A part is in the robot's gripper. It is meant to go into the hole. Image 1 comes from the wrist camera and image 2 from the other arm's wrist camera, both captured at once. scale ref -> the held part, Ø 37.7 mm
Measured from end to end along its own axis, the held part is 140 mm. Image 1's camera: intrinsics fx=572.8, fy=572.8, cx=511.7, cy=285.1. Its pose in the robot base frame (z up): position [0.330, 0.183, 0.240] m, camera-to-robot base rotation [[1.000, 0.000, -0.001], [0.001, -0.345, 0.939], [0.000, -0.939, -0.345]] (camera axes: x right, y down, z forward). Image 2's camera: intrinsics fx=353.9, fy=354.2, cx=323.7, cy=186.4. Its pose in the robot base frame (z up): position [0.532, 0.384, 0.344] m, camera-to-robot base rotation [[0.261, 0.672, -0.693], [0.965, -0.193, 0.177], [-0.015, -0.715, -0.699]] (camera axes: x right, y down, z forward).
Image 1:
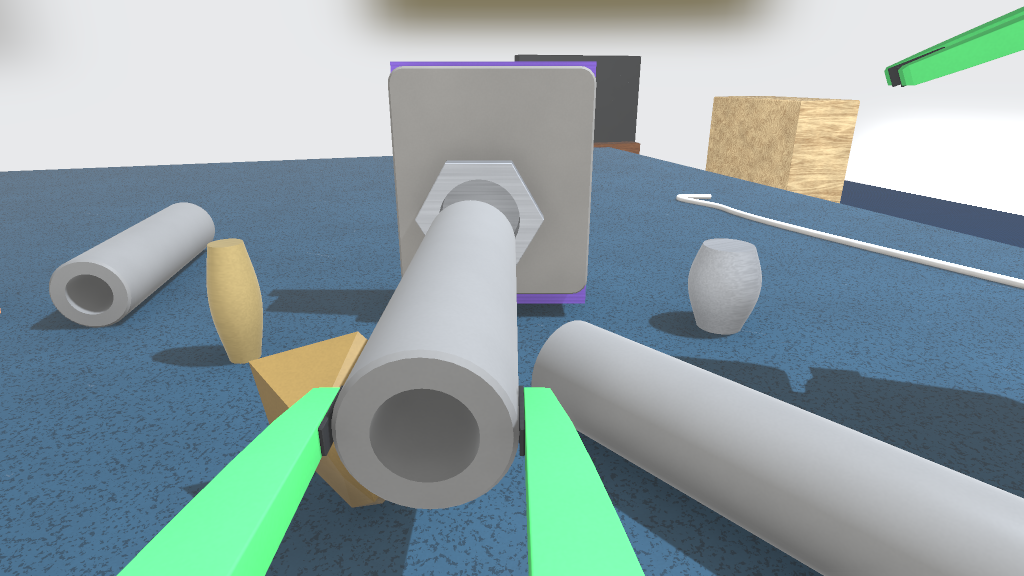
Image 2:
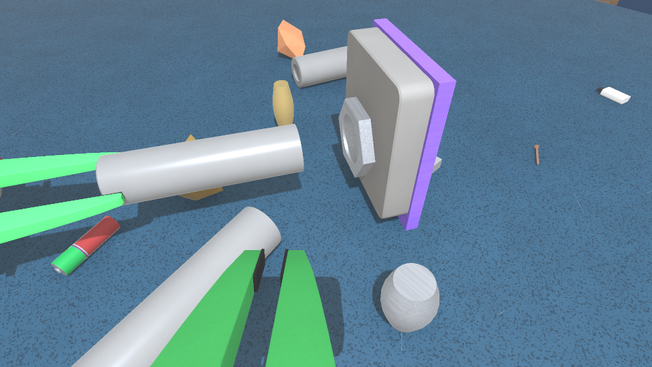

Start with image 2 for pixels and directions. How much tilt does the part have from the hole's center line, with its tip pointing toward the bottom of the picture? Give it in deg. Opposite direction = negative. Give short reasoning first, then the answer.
Tip at [298, 147]
50 mm back along its center line: [234, 159]
If it were straight, that would be at [234, 159]
The difference has a component of 0.0 px toward the bottom of the picture
At about 1.32 px/mm, that's 0.0 / 1.32 = 0.0 mm
Its tail end leans asin(0.0 / 50) = 0° that way
Answer: 0
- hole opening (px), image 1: [479, 220]
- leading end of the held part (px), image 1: [471, 243]
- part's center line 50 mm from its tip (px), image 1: [461, 283]
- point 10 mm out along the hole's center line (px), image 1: [478, 225]
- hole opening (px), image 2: [349, 139]
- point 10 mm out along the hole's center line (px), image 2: [337, 141]
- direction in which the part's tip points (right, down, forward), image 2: [0.97, -0.19, 0.18]
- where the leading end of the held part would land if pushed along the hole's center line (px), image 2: [349, 138]
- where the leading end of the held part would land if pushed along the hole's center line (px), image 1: [477, 220]
